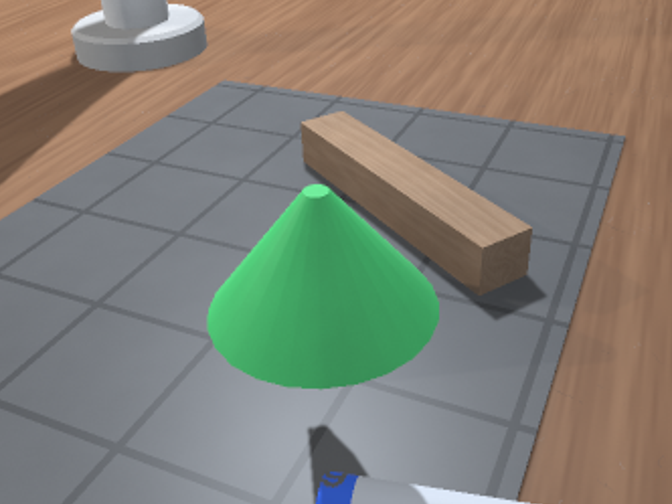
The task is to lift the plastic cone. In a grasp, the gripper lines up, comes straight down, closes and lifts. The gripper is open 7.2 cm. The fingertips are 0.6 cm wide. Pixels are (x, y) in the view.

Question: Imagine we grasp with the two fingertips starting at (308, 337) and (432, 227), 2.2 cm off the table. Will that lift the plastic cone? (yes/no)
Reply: no
